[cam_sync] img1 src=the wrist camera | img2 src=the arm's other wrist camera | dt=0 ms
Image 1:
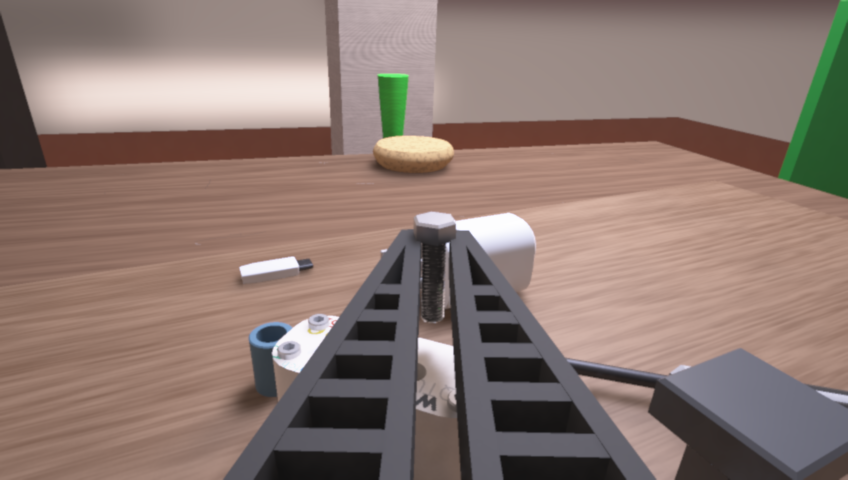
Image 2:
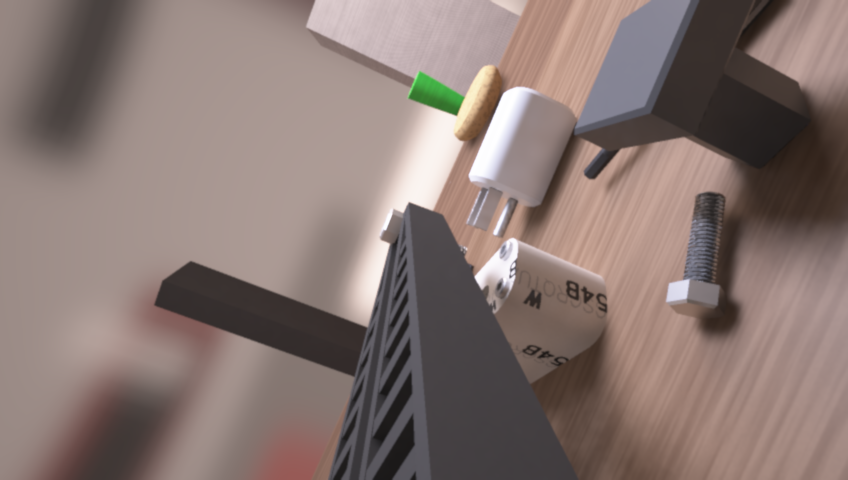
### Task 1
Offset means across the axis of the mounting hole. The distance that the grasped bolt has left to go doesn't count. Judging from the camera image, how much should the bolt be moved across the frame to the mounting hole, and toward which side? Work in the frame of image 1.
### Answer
4.8 mm toward the left
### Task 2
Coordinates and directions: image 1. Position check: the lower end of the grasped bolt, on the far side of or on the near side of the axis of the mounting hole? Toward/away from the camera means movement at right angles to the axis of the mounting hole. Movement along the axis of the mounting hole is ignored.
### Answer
Far side
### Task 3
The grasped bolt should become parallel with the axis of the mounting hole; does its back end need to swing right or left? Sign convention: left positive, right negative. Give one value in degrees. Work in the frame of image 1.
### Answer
-1.0
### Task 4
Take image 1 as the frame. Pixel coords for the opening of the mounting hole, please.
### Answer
(411, 371)
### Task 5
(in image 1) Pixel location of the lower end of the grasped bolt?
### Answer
(432, 317)
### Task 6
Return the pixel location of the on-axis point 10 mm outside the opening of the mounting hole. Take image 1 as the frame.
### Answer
(412, 337)
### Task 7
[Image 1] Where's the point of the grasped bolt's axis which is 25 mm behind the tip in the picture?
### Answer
(434, 225)
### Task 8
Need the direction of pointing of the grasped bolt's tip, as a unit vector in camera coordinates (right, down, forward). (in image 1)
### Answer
[-0.01, 0.92, 0.39]
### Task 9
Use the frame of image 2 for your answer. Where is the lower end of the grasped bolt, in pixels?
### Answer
(463, 255)
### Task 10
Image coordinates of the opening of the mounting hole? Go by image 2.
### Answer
(483, 296)
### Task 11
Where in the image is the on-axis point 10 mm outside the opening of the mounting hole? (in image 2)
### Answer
(454, 284)
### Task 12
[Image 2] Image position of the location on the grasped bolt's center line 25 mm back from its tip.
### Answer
(390, 225)
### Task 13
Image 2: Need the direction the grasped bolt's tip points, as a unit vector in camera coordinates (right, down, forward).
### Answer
[0.92, 0.38, 0.12]
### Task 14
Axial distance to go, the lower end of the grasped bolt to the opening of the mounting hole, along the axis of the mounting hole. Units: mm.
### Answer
8.9 mm
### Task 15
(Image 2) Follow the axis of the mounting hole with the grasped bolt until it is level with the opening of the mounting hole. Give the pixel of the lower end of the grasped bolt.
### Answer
(488, 266)
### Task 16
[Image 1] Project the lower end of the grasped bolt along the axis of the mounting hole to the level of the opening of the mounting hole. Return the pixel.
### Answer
(430, 346)
